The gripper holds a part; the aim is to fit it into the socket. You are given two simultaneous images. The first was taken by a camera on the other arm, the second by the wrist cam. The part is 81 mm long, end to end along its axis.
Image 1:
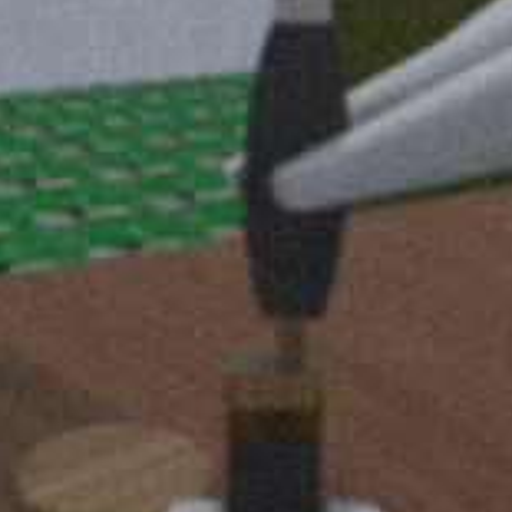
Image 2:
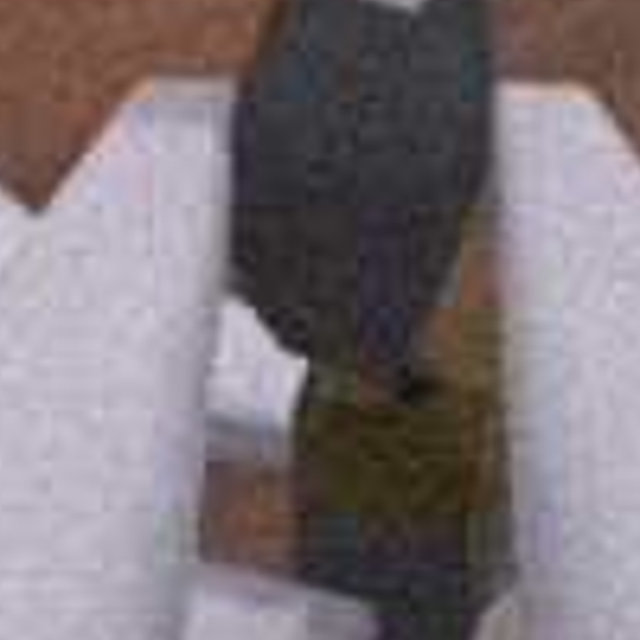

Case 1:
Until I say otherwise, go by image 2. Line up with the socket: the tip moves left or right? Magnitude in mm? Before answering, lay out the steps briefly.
Tip at (357, 385), socket at (404, 373)
Gap along the axis ≈ 0.2 mm
Pushed straight in, it lands at (357, 387)
Its miss has a component of 47.1 px left
Scale that way ≈ 15.9 px/mm
Offset = 47.1 / 15.9 = 3.0 mm
=> 3.0 mm right

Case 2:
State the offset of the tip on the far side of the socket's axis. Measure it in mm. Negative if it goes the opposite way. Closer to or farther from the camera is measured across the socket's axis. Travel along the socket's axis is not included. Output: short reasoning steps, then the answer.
Image 2: tip at (357, 385), socket at (404, 373)
Image 1: tip at (291, 365), socket at (274, 362)
Let g be the gap along the axis, d the offset away from image 2's camera, and s the offset to the right in image 2
s ≈ -3.0 mm
In image 2 it looks -0.8 mm out along the axis: 0.6 g + 0.8 d + 0.01 s = -0.8
In image 1 it looks -0.3 mm out along the axis: 0.98 g - 0.06 d + 0.2 s = -0.3
Solving: g = 0.2 mm, d = -1.1 mm
=> -1.1

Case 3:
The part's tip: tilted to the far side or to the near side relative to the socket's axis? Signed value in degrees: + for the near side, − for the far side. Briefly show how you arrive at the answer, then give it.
If it were straight, the part would be seen about 37° from end-on
It's seen about 35° from end-on
Its back end leans 37 - 35 = 2° to the near side, so its tip points to the far side
=> -2

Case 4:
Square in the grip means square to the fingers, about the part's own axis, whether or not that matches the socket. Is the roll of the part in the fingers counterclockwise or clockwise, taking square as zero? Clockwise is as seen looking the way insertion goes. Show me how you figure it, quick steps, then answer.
Across its tip, its midline runs from (325, 374) to (389, 396)
Square in the fingers, that would run from (323, 384) to (391, 385)
So it's rolled about 20° clockwise
=> Clockwise

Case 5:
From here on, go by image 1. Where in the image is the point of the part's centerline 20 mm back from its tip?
(296, 187)

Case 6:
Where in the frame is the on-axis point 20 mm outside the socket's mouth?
(274, 187)

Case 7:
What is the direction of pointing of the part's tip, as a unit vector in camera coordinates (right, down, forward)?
[-0.03, 1.00, 0.04]

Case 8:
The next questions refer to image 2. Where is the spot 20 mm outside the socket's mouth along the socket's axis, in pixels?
(412, 153)

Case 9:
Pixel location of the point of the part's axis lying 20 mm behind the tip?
(362, 173)

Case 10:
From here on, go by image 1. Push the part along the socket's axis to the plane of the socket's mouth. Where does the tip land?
(291, 367)

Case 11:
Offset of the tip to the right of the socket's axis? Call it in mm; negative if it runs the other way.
1.9
